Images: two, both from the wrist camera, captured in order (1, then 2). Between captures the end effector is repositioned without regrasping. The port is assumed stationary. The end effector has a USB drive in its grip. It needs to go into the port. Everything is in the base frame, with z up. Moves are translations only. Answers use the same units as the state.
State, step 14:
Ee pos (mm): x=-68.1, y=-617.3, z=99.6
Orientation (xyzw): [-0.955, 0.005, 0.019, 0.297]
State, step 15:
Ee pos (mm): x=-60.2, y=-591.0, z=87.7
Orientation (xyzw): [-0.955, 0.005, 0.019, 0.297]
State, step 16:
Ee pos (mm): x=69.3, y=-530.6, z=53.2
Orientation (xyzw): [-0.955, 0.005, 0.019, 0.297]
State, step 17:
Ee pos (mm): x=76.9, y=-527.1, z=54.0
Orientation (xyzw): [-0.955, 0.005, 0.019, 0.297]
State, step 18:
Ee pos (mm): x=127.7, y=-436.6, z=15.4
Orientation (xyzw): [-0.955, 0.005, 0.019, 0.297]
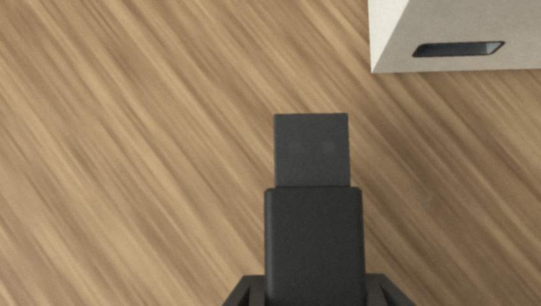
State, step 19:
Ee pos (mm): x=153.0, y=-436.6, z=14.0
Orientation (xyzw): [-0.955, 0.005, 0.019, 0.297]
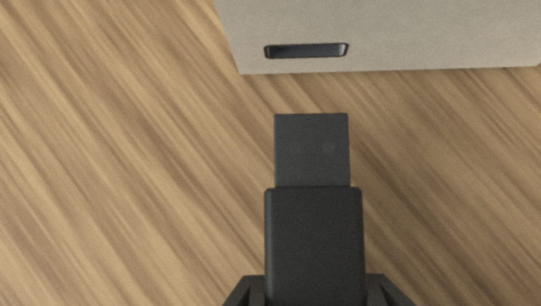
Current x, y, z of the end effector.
x=153.0, y=-436.6, z=14.0
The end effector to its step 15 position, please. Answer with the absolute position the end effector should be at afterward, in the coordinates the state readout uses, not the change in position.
x=-60.2, y=-591.0, z=87.7
